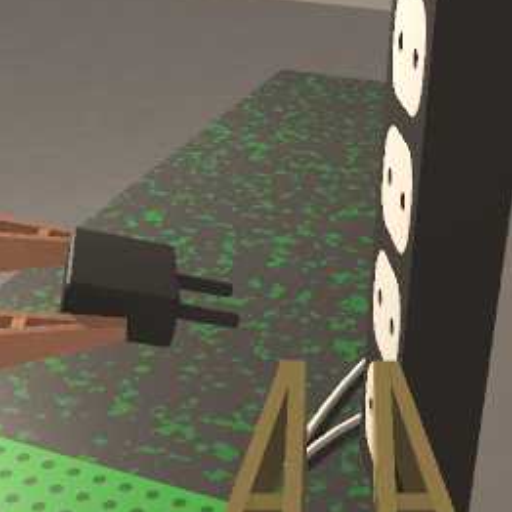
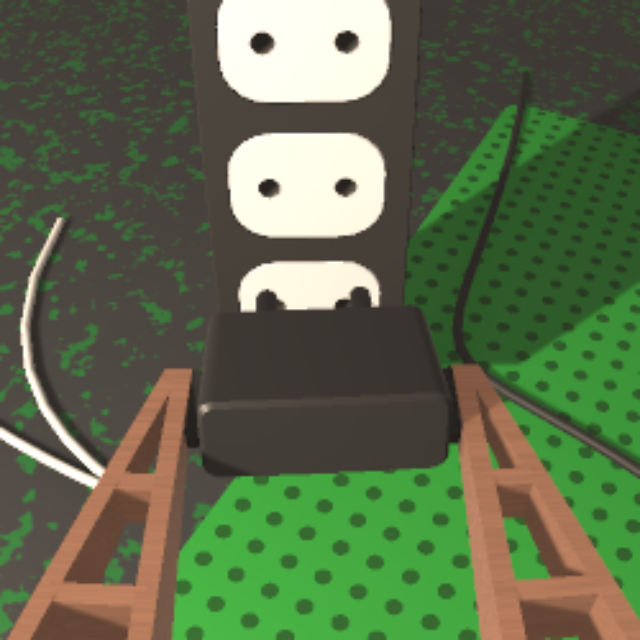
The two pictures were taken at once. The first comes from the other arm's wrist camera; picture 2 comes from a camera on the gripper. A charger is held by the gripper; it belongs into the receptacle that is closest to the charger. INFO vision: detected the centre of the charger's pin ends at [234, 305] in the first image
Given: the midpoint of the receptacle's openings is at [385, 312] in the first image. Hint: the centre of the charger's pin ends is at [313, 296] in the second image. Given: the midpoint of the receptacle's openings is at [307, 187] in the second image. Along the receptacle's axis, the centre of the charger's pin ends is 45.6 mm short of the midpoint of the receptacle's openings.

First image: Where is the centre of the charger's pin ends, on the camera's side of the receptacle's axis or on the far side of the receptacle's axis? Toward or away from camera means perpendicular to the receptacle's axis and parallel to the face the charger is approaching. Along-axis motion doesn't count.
camera's side
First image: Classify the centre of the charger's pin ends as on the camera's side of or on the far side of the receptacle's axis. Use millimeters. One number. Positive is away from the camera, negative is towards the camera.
-3
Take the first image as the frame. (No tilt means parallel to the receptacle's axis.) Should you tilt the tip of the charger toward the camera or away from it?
toward
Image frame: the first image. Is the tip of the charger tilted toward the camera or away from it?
away
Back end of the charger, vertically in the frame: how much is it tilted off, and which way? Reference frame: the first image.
11°, up
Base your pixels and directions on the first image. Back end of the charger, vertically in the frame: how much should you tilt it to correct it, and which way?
11°, down
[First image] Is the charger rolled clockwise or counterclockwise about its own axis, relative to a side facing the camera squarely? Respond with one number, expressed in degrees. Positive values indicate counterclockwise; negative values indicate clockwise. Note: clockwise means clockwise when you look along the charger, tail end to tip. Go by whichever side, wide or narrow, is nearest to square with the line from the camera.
-26
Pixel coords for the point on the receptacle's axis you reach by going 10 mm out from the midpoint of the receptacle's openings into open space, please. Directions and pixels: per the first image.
[352, 312]
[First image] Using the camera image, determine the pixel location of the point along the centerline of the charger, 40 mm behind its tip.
[95, 281]
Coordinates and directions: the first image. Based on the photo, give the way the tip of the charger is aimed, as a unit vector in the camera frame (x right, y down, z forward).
[0.94, 0.17, 0.29]
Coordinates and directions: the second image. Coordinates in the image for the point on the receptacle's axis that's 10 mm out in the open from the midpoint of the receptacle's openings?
[307, 211]
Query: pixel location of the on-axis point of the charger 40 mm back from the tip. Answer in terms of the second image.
[323, 409]
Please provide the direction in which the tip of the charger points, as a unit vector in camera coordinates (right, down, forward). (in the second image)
[-0.06, -0.45, 0.89]
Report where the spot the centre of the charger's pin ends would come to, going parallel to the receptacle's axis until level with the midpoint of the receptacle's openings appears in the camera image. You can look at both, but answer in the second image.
[312, 174]
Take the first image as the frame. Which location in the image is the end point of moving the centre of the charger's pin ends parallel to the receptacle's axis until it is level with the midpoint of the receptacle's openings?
[387, 302]
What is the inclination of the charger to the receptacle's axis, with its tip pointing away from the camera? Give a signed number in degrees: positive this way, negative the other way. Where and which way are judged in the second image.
13
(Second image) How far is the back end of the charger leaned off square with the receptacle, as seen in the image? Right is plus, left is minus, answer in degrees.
2°
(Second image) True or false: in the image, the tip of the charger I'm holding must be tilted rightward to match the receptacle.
True
